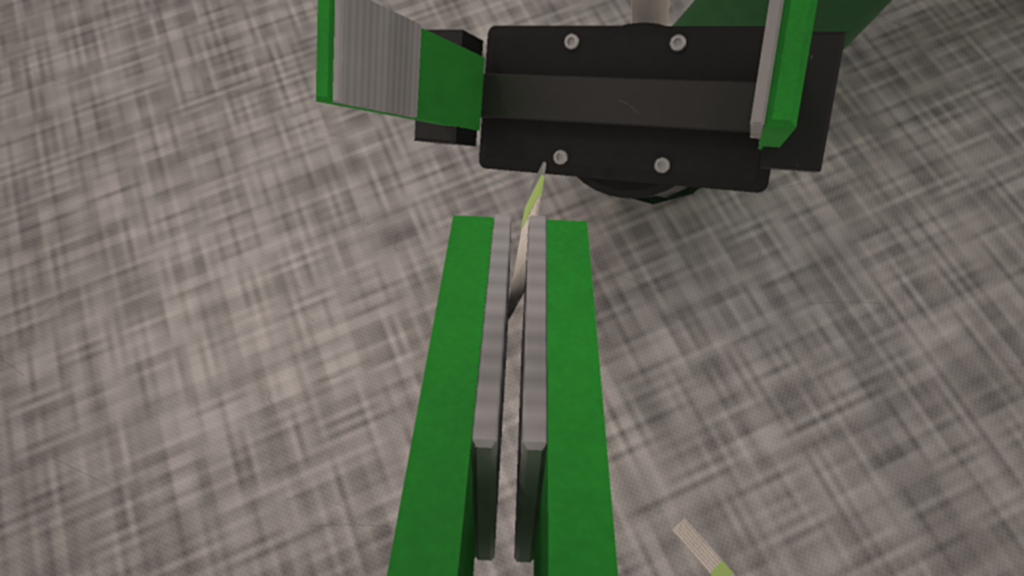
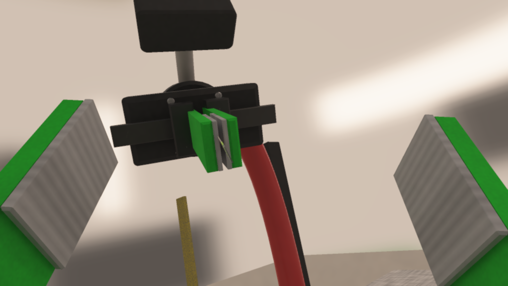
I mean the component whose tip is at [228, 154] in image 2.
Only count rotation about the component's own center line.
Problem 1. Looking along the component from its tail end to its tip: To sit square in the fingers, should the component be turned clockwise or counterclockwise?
Counterclockwise
